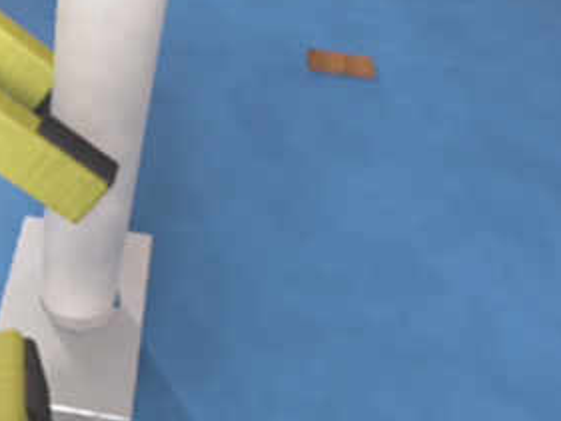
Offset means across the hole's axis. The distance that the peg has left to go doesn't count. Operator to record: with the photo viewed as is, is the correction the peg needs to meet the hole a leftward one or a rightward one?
Rightward
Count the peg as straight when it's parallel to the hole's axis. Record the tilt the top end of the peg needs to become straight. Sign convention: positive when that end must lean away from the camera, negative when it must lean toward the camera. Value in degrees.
-10°
